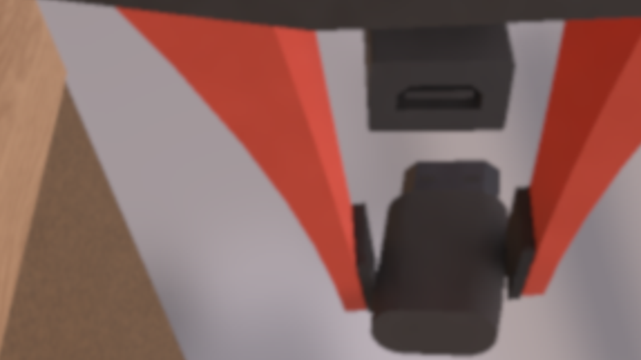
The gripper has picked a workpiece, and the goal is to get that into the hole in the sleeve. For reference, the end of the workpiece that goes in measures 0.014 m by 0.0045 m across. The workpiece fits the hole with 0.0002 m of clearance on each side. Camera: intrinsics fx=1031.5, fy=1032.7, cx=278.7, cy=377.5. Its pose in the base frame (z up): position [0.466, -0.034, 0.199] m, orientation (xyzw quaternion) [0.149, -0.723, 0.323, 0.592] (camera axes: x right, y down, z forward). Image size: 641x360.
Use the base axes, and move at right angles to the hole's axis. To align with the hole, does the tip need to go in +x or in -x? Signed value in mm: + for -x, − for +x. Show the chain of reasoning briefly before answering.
Move right ≈ -0.5 mm, along [-0.03, 0.19, 0.98]
Move away from the camera ≈ 4.8 mm, along [-1.00, 0.02, -0.04]
x: -0.5 × -0.03 + 4.8 × -1.0 = -4.8 mm
Answer: +4.8
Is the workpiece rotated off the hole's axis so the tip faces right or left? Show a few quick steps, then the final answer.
Tip at (452, 171)
30 mm back along its center line: (434, 322)
If it were straight, that would be at (471, 322)
The difference has a component of 36.8 px left
At about 7.85 px/mm, that's 36.8 / 7.85 = 4.7 mm
Its tail end leans asin(4.7 / 30) = 9° that way, so its tip points right
Answer: Right
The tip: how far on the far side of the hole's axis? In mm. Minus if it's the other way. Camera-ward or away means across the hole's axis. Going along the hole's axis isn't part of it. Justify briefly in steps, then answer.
Tip at (452, 171), hole at (439, 97)
Gap along the axis ≈ 24.7 mm
Pushed straight in, it lands at (439, 72)
Its miss has a component of 24.8 px towards the camera
Scale that way ≈ 5.12 px/mm
Offset = 24.8 / 5.12 = 4.8 mm
Answer: -4.8
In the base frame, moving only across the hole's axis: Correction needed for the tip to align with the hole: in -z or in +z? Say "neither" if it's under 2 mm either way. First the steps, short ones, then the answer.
Move right ≈ -0.5 mm, along [-0.03, 0.19, 0.98]
Move away from the camera ≈ 4.8 mm, along [-1.00, 0.02, -0.04]
z: -0.5 × 0.98 + 4.8 × -0.04 = -0.7 mm
Answer: neither
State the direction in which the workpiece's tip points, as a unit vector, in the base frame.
[-0.04, -0.94, 0.34]
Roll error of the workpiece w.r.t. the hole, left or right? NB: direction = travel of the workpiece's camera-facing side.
Left
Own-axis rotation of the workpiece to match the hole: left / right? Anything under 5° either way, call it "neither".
Right
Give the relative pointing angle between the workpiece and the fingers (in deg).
61
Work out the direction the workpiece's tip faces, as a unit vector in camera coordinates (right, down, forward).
[0.18, -0.77, 0.61]
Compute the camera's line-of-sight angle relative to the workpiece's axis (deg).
40
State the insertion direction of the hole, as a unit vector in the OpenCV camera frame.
[0.02, -0.78, 0.63]
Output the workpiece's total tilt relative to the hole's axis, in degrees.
9
